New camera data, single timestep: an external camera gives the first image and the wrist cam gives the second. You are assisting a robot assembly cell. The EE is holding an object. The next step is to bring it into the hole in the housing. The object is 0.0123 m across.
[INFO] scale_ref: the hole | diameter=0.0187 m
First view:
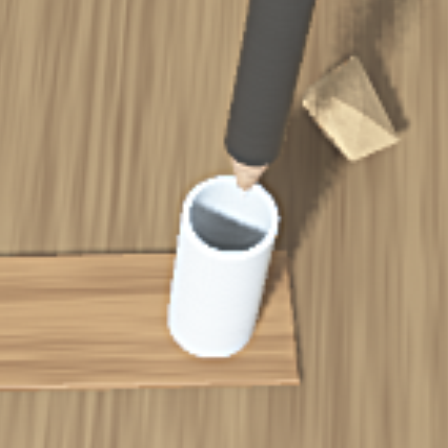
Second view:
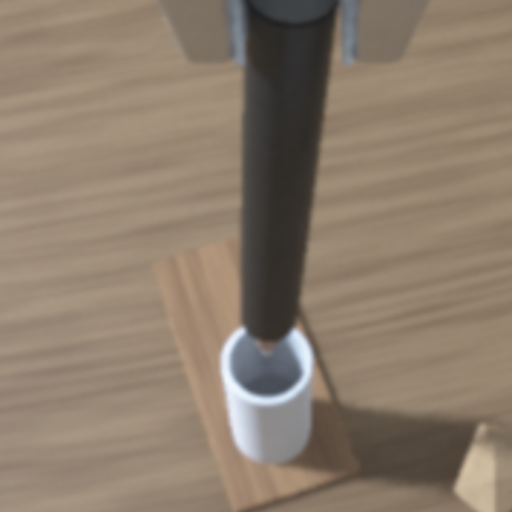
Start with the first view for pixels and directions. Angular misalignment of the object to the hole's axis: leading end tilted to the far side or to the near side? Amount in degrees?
Near side, 3°
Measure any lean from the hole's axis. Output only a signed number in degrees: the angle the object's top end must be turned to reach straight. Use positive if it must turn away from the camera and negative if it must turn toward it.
-3
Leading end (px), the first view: [242, 196]
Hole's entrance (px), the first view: [230, 216]
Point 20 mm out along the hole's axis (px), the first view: [238, 171]
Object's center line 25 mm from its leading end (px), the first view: [255, 133]
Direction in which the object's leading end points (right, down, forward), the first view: [0.01, 0.50, 0.86]
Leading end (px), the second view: [266, 352]
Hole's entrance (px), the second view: [267, 361]
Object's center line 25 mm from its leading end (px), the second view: [269, 309]
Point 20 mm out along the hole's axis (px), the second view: [265, 329]
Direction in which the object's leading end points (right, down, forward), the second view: [-0.05, 0.63, 0.78]
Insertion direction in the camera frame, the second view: [0.00, 0.63, 0.78]
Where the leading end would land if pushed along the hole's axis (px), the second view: [267, 368]
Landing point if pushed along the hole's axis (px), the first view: [238, 218]
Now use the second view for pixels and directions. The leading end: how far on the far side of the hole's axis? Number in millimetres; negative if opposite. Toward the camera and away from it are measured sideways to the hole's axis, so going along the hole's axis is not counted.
-1.8
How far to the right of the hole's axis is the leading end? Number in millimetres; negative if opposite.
-0.2
